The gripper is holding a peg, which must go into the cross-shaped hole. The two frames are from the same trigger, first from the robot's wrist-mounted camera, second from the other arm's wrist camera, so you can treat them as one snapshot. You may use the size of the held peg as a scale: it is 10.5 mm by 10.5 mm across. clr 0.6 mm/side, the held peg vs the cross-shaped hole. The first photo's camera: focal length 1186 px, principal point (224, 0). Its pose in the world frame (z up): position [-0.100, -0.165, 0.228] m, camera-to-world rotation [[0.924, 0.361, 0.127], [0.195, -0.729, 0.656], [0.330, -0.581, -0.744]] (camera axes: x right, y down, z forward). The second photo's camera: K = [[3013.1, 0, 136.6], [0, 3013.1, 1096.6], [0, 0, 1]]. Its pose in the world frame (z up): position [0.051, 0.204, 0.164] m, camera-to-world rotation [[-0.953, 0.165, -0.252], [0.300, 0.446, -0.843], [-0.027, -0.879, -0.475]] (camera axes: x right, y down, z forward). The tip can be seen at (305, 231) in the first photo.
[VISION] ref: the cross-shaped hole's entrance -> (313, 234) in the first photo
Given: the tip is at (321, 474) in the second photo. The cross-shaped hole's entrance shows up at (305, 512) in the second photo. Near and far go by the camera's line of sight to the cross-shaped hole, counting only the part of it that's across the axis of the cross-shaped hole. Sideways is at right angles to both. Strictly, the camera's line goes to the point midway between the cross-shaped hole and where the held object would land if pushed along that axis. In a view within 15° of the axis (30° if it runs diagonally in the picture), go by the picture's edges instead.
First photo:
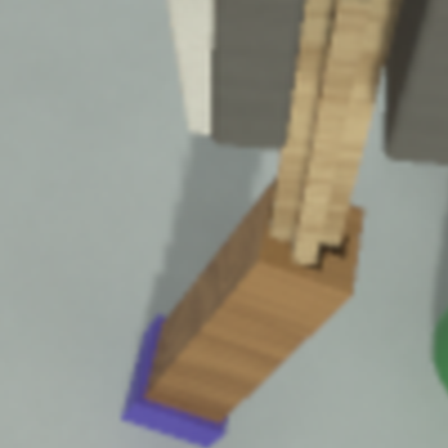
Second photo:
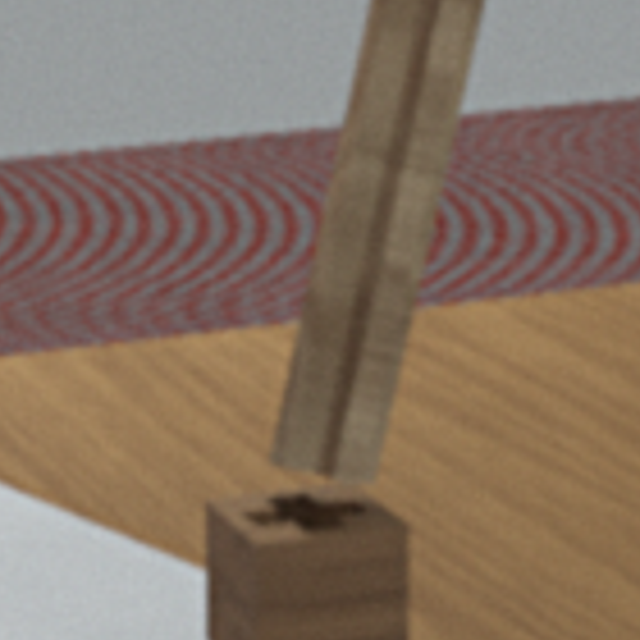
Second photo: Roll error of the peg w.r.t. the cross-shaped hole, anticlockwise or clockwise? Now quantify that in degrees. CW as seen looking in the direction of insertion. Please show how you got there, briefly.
Across its tip, its midline runs from (276, 465) to (366, 482)
Matched to the cross-shaped hole, that would run from (273, 464) to (369, 483)
So it's rolled about 8° anticlockwise
=> Anticlockwise, 8°

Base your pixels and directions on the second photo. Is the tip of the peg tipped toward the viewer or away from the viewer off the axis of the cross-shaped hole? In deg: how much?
Toward, 14°

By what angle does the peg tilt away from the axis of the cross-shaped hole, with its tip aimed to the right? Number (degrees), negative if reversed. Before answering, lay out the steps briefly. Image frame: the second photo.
Tip at (321, 474)
30 mm back along its center line: (391, 163)
If it were straight, that would be at (322, 162)
The difference has a component of 70.1 px to the right
At about 10.52 px/mm, that's 70.1 / 10.52 = 6.7 mm
Its top leans asin(6.7 / 30) = 13° that way, so its tip points to the left
=> -13

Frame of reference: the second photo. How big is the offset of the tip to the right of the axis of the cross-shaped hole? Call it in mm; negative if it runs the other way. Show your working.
Tip at (321, 474), cross-shaped hole at (305, 512)
Gap along the axis ≈ 3.1 mm
Pushed straight in, it lands at (321, 504)
Its miss has a component of 15.6 px to the right
Scale that way ≈ 10.11 px/mm
Offset = 15.6 / 10.11 = 1.5 mm
=> 1.5

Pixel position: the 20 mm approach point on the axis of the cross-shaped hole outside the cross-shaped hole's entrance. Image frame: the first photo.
(367, 174)

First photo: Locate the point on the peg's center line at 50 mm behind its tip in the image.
(336, 67)

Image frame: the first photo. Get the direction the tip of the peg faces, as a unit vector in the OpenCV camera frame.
[-0.01, 0.55, 0.84]

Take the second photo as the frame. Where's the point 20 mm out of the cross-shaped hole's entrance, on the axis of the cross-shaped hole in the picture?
(305, 309)

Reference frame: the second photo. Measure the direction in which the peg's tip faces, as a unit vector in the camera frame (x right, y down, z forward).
[-0.21, 0.94, 0.25]

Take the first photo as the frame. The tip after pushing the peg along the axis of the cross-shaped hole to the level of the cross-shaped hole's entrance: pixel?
(298, 239)

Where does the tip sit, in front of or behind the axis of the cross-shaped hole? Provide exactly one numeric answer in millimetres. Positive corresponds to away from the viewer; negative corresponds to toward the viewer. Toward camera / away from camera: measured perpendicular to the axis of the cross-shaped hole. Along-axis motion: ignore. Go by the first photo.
-2.7

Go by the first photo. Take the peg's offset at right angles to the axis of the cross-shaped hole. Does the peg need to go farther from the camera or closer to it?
Farther from the camera, by 2.7 mm.
